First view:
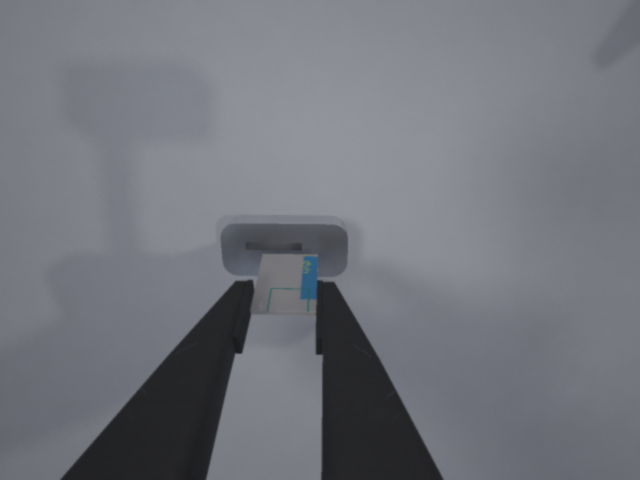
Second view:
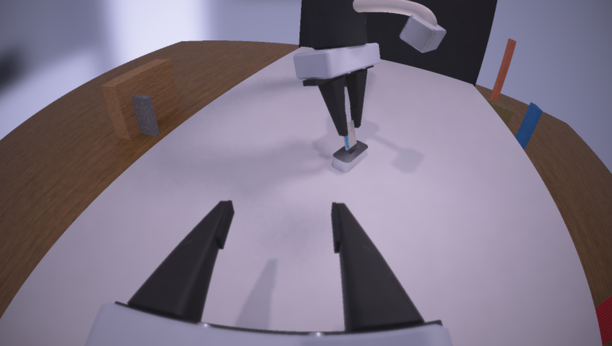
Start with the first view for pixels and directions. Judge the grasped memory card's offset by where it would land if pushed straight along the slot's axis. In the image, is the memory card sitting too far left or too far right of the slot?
Right

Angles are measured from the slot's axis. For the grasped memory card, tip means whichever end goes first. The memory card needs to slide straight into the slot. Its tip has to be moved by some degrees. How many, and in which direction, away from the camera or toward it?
19 degrees, away from the camera.

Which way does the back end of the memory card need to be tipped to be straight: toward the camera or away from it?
The back end needs to be tipped toward the camera.

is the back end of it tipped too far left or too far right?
right

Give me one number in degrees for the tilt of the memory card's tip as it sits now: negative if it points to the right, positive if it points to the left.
+6°

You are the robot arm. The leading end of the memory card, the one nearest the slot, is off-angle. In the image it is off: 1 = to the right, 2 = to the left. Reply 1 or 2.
2
